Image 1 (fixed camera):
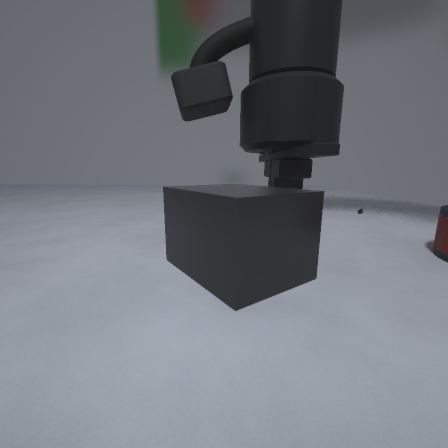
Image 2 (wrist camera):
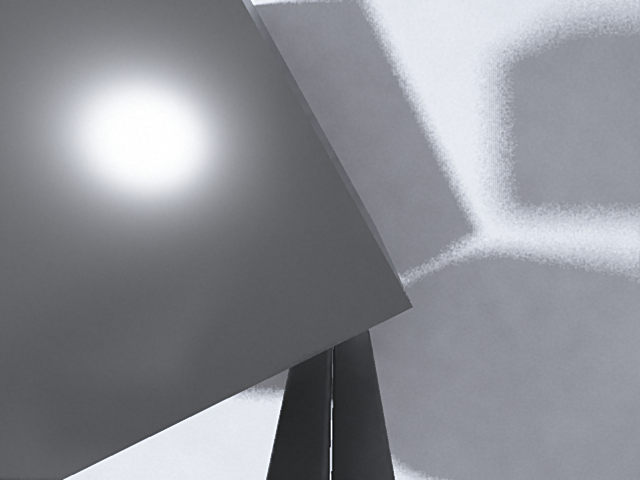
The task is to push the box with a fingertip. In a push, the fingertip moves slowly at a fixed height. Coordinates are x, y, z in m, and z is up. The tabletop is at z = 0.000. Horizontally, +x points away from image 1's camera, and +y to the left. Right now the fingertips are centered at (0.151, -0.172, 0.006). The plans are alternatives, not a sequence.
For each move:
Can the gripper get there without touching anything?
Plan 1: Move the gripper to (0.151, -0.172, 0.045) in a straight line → Yes
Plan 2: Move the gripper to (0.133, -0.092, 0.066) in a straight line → No
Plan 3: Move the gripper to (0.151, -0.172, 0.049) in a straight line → Yes
